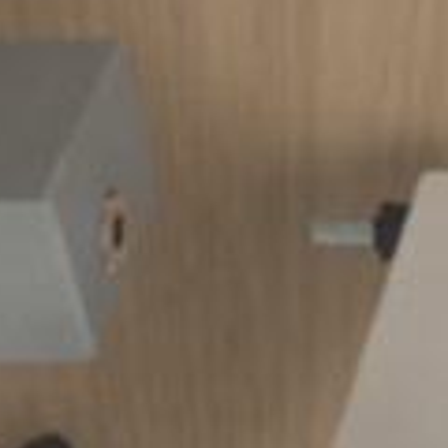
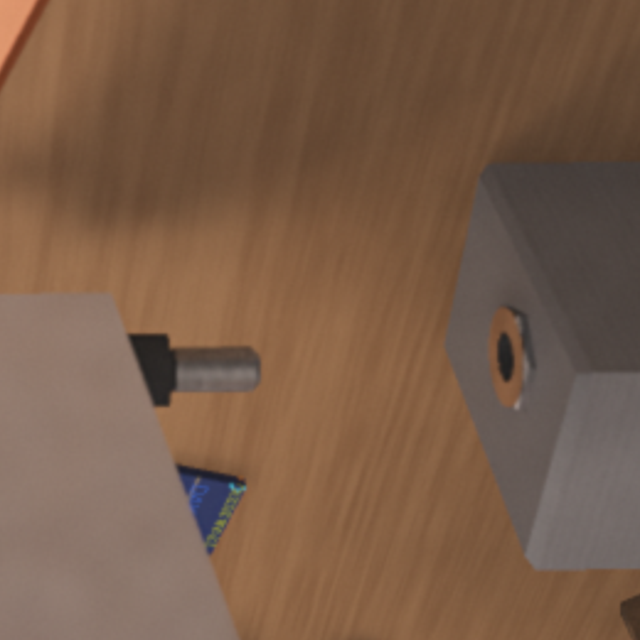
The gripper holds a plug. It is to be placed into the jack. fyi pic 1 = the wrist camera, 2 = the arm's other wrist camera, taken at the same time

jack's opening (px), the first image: (117, 230)
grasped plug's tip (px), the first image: (308, 230)
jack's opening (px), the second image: (505, 357)
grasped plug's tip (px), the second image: (258, 368)
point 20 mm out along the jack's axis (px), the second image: (340, 359)
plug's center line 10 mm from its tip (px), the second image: (175, 369)
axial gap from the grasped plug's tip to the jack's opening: 30 mm
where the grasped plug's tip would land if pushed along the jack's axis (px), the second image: (506, 365)
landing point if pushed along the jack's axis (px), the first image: (115, 230)
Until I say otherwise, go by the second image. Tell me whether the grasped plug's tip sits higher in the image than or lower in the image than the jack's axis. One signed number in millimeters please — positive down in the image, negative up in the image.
+1
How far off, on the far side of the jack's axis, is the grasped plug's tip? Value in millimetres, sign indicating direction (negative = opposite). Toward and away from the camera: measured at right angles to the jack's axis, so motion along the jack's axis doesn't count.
0
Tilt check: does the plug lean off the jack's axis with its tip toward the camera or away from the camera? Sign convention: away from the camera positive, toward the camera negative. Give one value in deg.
+1
